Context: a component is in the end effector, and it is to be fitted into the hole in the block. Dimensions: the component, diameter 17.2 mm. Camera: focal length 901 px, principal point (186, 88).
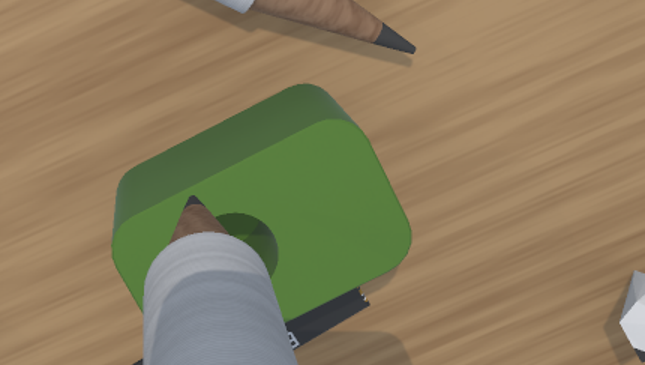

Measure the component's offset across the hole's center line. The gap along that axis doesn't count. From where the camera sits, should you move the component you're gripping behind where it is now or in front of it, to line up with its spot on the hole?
Behind

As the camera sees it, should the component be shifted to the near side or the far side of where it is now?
the far side

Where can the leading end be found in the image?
(192, 199)

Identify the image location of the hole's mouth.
(233, 255)

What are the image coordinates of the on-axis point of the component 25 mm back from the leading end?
(201, 256)

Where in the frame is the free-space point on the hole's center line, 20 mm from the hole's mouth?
(244, 301)

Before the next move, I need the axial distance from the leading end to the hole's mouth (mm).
14.3

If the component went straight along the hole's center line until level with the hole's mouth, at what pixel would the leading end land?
(188, 174)

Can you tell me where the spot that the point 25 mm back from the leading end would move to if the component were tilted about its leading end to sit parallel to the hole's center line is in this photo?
(201, 256)
